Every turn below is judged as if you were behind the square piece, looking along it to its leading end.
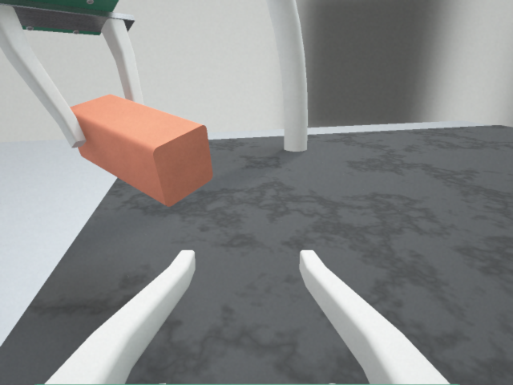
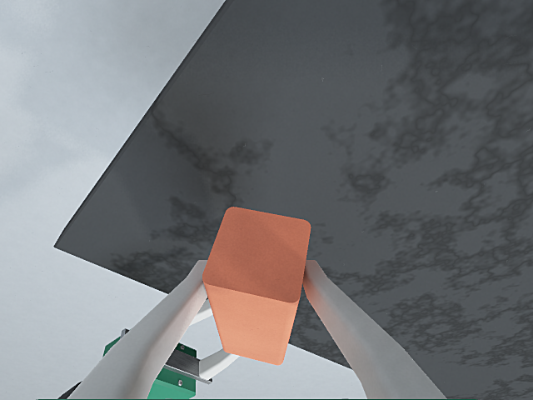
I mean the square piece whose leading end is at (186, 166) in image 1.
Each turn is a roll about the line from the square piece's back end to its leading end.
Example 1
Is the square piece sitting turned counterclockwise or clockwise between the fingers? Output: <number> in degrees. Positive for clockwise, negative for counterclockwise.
13
